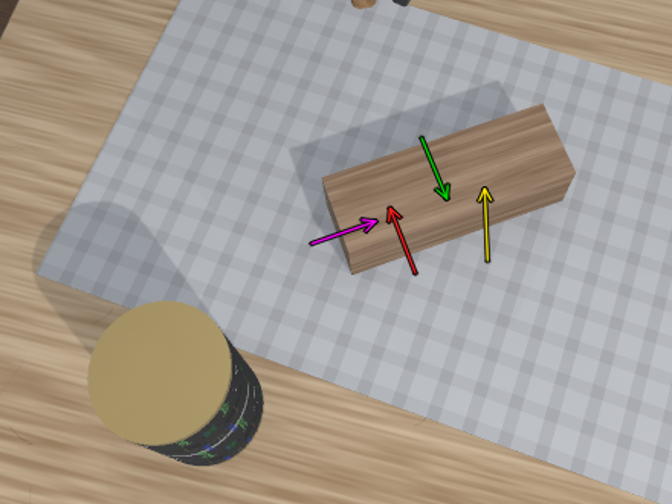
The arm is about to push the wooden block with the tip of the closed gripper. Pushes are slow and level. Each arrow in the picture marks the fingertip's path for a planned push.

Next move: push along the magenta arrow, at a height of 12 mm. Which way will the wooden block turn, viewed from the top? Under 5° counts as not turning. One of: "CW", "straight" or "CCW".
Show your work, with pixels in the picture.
The push goes from (311, 243) to (375, 221).
In the picture, it goes mostly right.
The center of mass is at (446, 189). Projected to the push's height, it's at (445, 196).
The push's line passes through the center of mass.
Pushing right, through the center of mass, slides it with almost no turn.
Answer: straight
